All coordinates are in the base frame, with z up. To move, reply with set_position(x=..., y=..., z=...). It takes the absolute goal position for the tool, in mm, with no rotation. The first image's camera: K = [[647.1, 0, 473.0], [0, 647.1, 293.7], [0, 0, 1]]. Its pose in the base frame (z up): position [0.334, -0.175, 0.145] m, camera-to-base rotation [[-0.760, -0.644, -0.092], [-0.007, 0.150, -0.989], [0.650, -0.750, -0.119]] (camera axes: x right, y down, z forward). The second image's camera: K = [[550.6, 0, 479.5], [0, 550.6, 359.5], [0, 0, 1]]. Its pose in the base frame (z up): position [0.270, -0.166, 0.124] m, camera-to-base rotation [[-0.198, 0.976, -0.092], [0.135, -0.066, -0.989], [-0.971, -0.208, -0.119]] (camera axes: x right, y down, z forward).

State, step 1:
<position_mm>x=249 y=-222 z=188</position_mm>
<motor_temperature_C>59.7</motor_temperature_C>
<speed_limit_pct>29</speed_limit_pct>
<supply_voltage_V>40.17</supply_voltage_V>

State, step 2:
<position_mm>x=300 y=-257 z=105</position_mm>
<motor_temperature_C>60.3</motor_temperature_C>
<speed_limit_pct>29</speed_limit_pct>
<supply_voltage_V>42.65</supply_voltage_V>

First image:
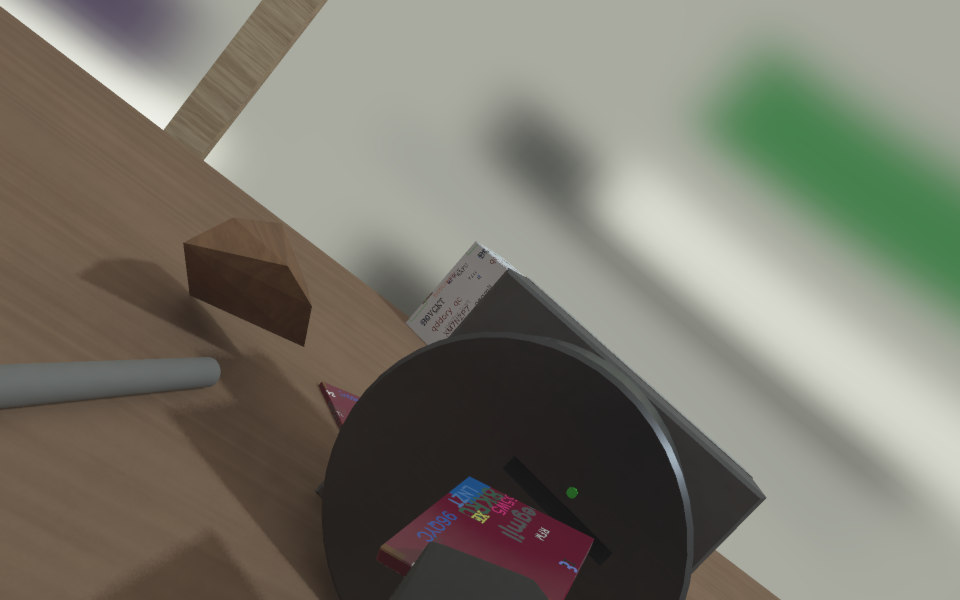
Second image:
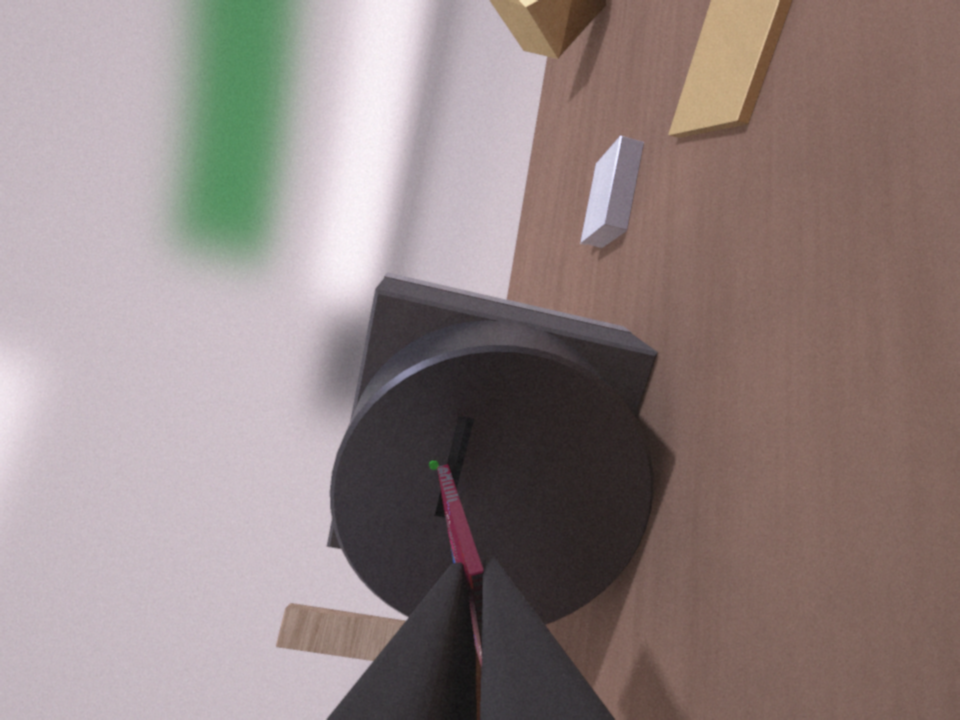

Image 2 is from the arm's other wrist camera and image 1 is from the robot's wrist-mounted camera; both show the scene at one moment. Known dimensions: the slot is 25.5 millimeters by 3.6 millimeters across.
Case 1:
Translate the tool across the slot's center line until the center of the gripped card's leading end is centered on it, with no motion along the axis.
set_position(x=296, y=-256, z=105)
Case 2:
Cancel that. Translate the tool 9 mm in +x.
set_position(x=309, y=-257, z=105)
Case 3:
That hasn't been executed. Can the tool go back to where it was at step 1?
set_position(x=249, y=-222, z=188)
